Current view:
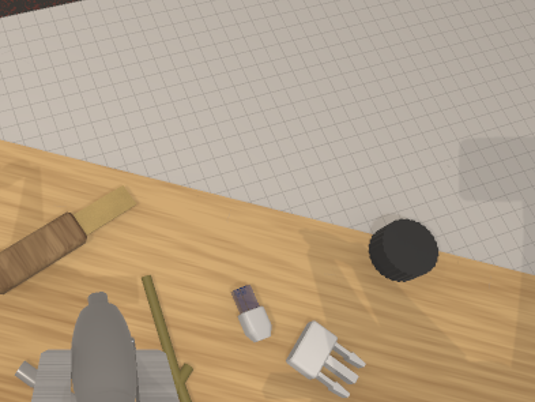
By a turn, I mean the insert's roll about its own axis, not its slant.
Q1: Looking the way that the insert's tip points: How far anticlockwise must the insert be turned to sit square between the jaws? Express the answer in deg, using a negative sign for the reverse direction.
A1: -10
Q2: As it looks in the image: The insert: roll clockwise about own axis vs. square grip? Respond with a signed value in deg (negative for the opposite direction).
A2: -10
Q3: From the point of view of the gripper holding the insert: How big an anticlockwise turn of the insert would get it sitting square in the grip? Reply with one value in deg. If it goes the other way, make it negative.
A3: -10
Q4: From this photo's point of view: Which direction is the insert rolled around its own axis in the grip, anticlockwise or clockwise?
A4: Anticlockwise
